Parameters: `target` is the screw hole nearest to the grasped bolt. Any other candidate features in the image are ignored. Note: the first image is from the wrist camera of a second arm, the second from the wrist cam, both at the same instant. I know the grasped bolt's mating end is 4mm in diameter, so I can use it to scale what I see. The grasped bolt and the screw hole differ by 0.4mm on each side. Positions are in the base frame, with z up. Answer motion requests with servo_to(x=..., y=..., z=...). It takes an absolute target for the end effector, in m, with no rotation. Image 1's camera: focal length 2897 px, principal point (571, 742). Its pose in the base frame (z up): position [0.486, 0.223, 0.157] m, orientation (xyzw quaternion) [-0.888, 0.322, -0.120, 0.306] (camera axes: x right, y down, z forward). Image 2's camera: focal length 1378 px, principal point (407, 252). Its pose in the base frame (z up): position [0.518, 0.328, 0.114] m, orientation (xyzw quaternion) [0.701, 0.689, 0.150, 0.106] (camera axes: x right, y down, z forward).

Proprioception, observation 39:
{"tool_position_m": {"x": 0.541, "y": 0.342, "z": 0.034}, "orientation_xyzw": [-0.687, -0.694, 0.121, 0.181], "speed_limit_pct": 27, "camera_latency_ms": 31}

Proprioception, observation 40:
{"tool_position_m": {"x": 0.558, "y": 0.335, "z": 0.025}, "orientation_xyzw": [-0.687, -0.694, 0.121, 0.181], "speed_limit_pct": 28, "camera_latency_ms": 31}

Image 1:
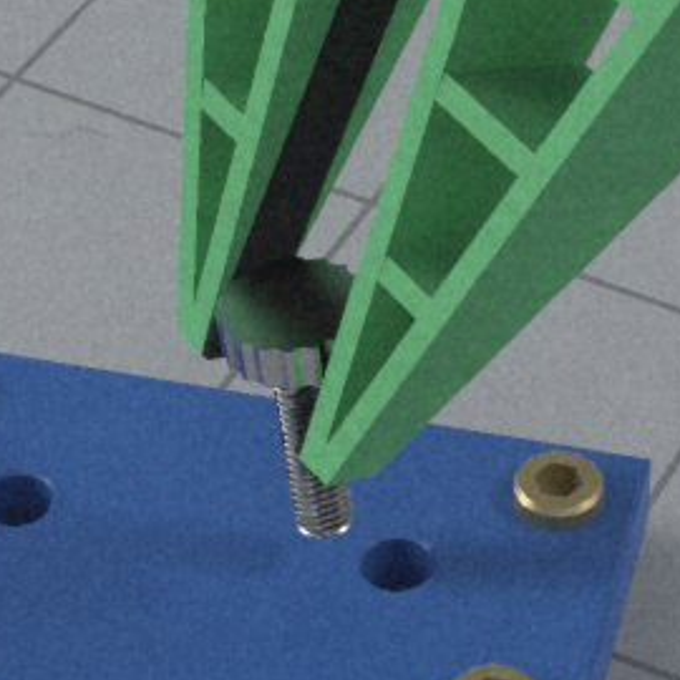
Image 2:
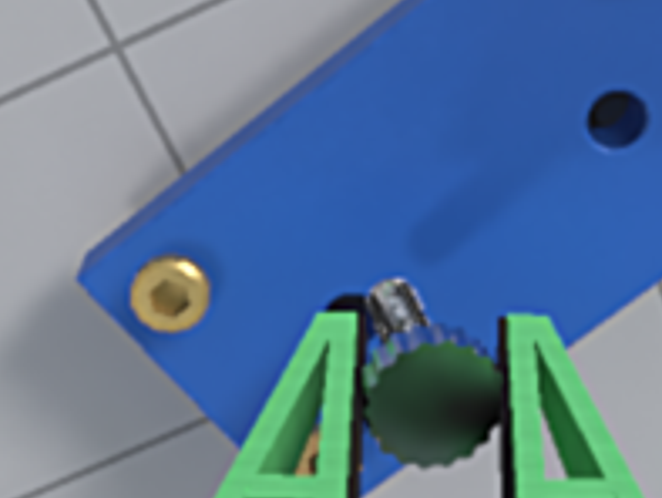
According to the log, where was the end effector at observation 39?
{"x": 0.541, "y": 0.342, "z": 0.034}

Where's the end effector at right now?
{"x": 0.558, "y": 0.335, "z": 0.025}

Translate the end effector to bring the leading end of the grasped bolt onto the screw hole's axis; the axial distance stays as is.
servo_to(x=0.561, y=0.332, z=0.025)

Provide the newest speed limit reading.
28%

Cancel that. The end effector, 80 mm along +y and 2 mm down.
servo_to(x=0.558, y=0.415, z=0.023)
